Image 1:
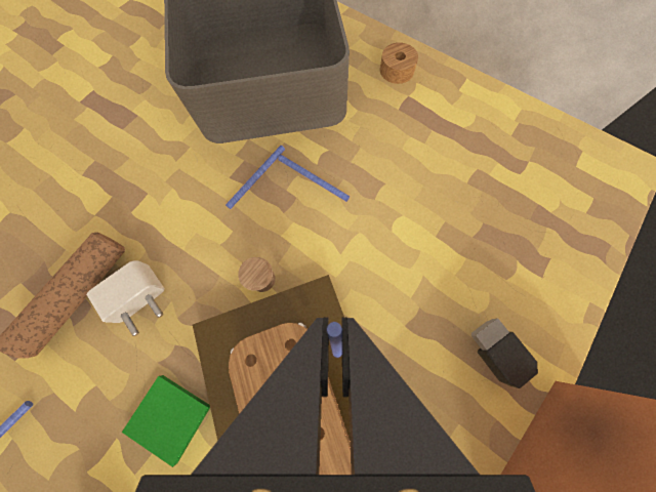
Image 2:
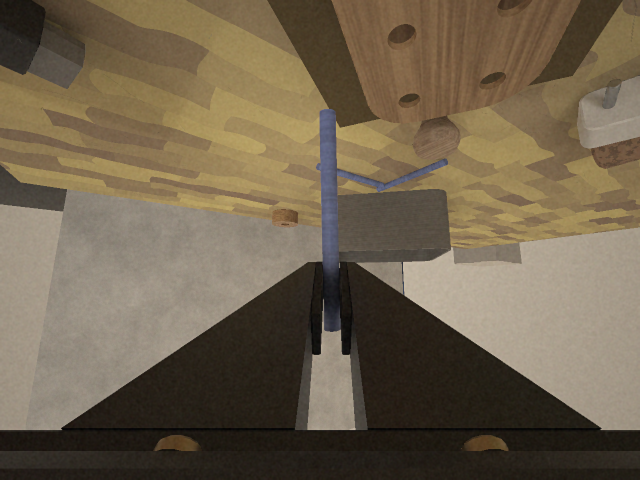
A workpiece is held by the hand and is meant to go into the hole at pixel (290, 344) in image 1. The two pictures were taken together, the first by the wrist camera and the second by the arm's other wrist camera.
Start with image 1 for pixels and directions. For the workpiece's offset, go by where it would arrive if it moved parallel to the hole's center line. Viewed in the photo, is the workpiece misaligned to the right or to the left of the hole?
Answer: Right
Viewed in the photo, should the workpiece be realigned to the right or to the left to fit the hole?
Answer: Left
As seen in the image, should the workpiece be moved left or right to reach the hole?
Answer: Left
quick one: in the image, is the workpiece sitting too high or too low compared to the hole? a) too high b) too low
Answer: b
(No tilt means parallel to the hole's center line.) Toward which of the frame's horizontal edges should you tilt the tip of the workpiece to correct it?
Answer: Toward the top edge
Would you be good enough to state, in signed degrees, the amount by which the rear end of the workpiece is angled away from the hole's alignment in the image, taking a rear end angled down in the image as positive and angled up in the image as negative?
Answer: -9°
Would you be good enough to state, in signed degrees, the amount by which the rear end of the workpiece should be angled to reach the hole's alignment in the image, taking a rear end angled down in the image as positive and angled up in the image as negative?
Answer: +9°
